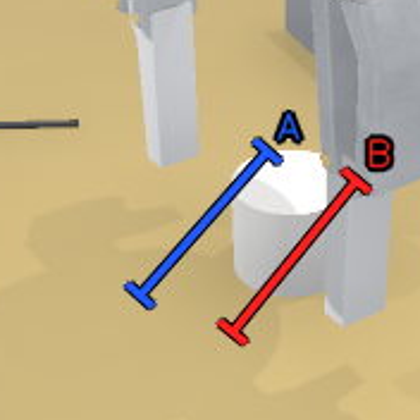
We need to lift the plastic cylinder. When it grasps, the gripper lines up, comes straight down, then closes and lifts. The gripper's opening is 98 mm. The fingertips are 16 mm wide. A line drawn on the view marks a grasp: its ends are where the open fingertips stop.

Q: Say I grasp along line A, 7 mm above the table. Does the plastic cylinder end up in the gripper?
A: No.
